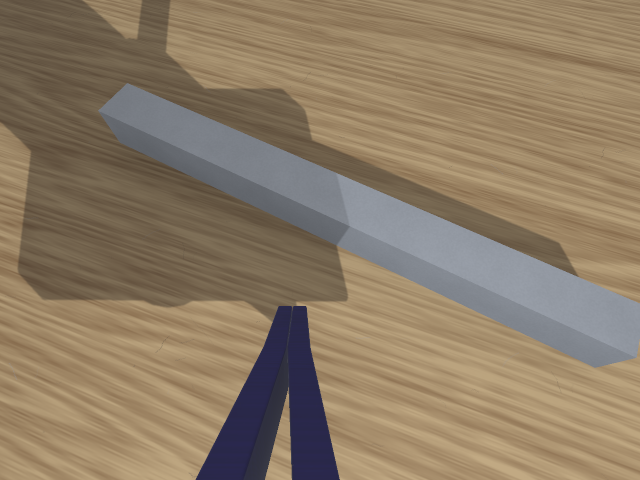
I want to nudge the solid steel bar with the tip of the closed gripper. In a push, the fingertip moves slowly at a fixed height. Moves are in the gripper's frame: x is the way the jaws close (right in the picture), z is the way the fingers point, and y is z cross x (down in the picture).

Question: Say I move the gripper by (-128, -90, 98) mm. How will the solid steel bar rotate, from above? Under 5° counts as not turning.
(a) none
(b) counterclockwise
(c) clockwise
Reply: a

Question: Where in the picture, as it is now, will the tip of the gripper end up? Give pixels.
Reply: (51, 64)

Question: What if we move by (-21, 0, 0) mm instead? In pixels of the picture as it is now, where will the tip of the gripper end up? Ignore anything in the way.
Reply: (232, 326)
